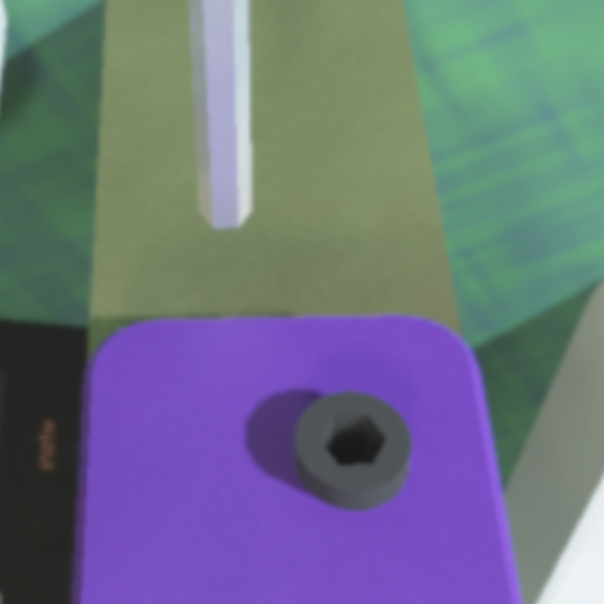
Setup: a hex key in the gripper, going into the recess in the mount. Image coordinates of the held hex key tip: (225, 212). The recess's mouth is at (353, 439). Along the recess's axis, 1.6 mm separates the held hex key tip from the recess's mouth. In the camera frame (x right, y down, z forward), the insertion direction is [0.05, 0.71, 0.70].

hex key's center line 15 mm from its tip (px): (221, 108)
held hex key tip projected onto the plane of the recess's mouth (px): (225, 223)
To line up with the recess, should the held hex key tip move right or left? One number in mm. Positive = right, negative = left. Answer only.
13
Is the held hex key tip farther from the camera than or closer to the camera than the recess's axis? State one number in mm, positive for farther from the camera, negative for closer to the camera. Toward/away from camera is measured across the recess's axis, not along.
25
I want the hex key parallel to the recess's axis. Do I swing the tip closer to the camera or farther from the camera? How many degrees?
0 degrees
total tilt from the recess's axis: 1 degree
